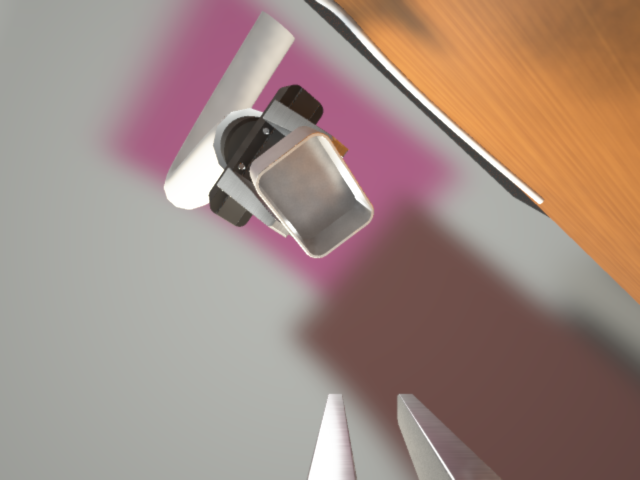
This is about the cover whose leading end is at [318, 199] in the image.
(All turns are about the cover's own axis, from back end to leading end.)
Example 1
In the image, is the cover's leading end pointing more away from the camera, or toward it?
toward

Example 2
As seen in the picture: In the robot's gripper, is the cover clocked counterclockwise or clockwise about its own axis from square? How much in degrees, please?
clockwise, 17 deg

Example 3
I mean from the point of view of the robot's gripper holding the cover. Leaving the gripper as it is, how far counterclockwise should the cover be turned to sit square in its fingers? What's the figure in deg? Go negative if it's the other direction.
-17

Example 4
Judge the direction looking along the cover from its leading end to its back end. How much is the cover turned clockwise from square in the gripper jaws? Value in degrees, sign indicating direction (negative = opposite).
17
